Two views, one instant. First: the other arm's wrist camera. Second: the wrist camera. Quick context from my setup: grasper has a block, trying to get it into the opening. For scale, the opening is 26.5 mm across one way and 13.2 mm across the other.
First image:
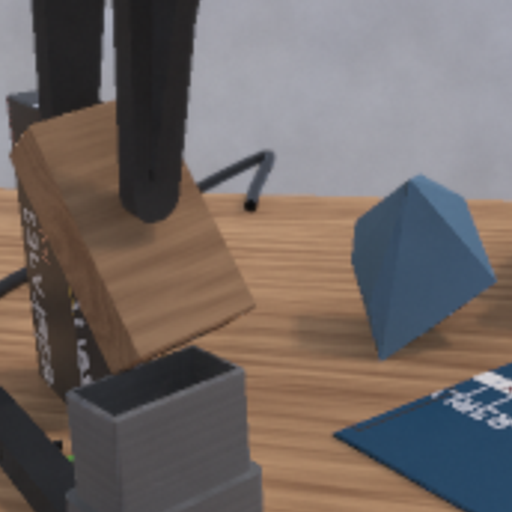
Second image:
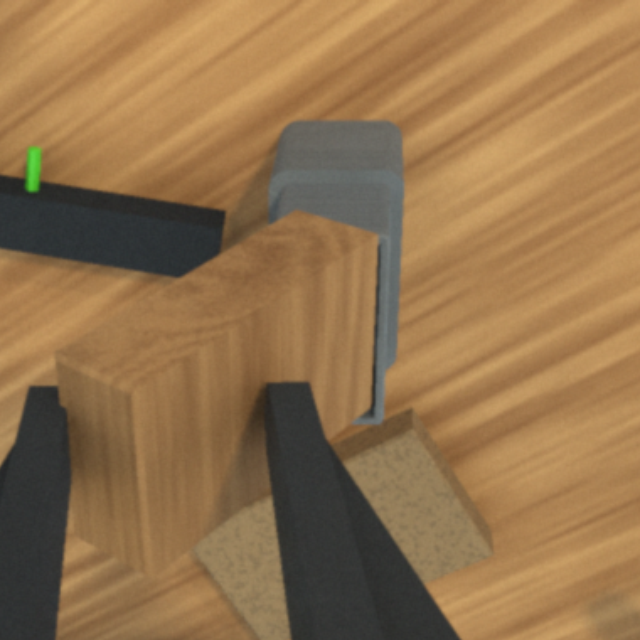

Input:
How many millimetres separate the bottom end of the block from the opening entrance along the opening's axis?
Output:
5.6 mm
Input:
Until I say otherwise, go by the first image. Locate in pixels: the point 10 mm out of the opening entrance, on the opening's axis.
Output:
(151, 327)
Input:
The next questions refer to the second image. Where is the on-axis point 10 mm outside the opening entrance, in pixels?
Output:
(326, 366)
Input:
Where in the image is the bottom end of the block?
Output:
(337, 308)
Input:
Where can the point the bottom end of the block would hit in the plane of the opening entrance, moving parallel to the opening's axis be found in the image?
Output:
(338, 291)
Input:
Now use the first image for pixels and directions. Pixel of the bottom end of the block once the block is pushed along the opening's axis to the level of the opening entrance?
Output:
(188, 370)
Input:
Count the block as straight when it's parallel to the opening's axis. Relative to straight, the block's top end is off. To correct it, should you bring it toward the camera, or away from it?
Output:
toward
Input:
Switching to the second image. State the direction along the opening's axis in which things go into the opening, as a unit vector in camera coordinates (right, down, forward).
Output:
[0.16, -0.48, 0.86]
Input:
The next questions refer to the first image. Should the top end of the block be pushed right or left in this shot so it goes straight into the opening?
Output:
Right.
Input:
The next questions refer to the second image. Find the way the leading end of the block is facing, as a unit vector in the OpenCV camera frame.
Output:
[0.67, -0.44, 0.59]
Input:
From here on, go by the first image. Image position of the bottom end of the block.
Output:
(186, 341)
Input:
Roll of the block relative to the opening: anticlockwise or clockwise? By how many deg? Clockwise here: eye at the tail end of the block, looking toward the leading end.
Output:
Clockwise, 2 degrees
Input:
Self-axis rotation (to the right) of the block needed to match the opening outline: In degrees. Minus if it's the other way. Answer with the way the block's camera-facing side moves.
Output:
2
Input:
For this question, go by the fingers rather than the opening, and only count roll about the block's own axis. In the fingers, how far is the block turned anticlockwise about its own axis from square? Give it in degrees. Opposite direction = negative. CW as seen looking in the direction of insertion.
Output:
3
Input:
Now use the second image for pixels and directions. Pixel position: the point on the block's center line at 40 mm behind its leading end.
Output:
(132, 449)
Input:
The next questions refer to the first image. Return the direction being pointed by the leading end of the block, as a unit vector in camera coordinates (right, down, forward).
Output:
[0.44, 0.89, -0.15]
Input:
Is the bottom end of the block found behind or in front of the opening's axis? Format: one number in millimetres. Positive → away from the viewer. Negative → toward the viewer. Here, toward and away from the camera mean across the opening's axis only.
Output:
2.7
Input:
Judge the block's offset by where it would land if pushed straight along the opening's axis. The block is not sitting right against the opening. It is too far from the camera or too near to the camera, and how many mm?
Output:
Too far from the camera, by 2.7 mm.
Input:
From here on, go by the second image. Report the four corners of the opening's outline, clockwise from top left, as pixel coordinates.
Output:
(280, 243), (381, 244), (374, 418), (281, 415)
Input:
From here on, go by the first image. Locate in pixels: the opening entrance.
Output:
(155, 379)
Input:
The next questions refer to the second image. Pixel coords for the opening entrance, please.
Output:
(329, 333)
